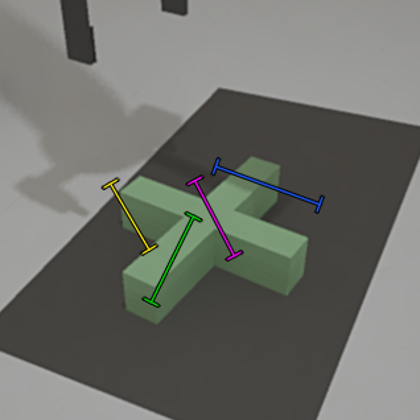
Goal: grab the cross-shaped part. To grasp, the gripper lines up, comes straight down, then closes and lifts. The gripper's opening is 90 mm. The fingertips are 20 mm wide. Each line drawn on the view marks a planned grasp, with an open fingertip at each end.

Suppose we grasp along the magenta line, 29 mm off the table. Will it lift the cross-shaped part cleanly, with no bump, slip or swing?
Yes.
